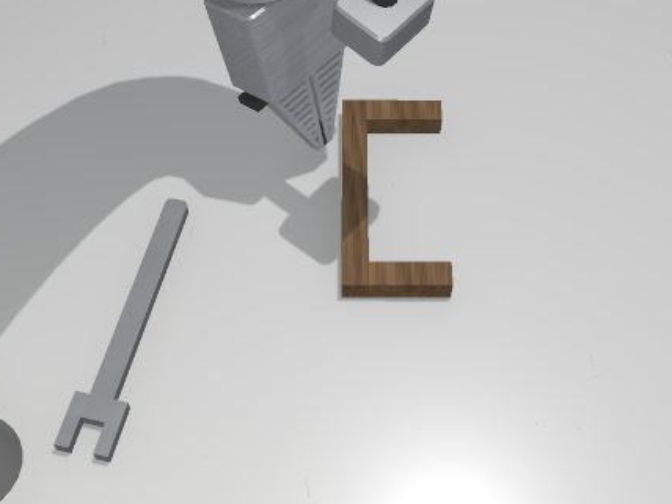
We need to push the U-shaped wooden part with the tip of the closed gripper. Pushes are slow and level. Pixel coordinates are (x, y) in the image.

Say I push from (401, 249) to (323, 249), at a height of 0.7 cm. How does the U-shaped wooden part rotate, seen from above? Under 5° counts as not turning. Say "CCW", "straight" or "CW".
CW
